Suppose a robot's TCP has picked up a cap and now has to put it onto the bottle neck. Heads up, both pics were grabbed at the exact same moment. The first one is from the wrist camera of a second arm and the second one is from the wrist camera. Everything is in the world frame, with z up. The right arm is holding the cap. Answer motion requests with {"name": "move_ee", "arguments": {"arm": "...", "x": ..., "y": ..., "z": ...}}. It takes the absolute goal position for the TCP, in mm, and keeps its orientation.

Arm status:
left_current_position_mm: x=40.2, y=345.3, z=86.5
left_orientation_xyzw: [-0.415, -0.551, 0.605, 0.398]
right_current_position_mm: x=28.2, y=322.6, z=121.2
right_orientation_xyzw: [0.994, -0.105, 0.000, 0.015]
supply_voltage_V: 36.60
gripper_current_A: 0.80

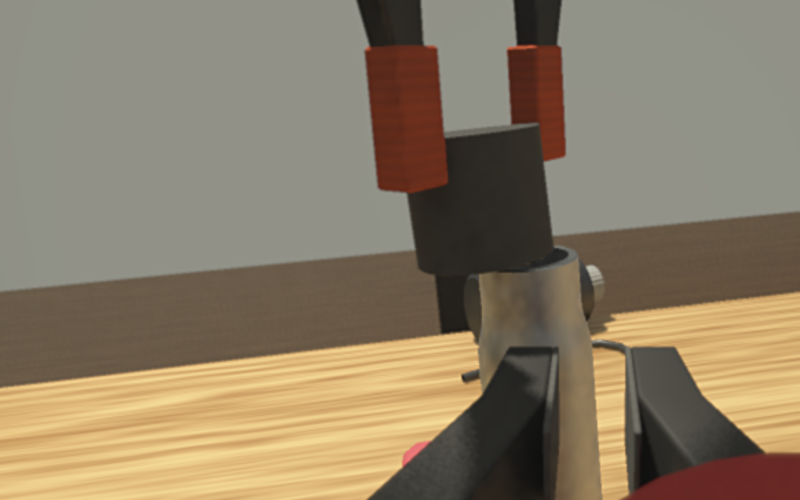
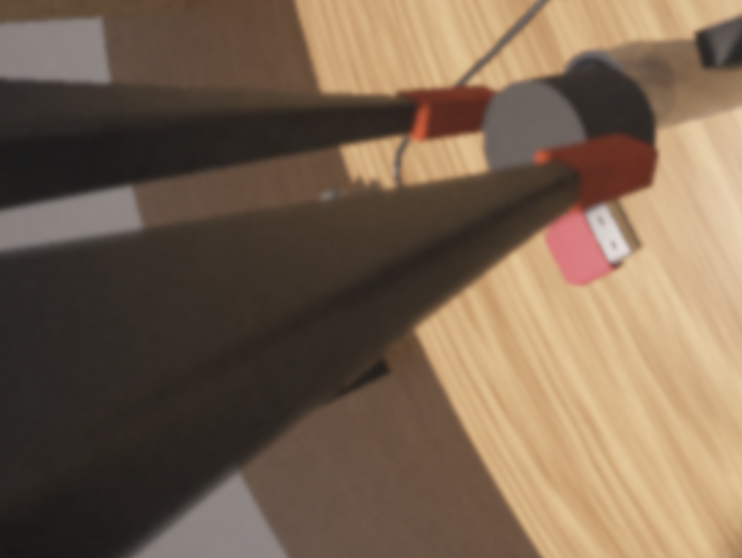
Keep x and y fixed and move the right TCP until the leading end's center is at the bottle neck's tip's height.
{"name": "move_ee", "arguments": {"arm": "right", "x": 28.2, "y": 322.6, "z": 120.5}}
